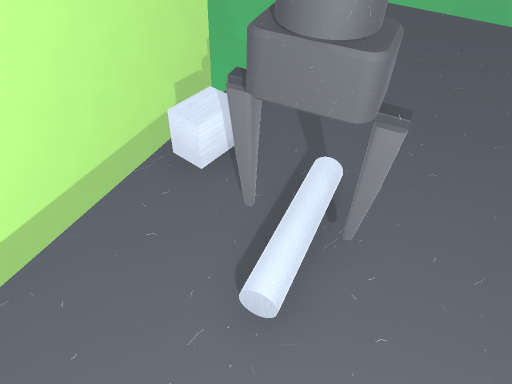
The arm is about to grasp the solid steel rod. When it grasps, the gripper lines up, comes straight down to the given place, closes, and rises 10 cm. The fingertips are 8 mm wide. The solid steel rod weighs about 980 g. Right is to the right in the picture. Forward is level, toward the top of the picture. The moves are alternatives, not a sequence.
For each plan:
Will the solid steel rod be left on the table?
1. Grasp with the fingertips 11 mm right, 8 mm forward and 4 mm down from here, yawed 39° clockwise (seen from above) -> Yes.
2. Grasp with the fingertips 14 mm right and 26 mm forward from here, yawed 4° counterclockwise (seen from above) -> Yes.
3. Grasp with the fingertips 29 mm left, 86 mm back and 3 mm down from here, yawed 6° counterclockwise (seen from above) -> Yes.
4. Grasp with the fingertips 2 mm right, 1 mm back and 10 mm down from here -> No.
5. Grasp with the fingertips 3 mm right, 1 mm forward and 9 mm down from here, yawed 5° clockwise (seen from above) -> No.
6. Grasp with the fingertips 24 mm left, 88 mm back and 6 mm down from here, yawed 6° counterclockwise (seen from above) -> Yes.
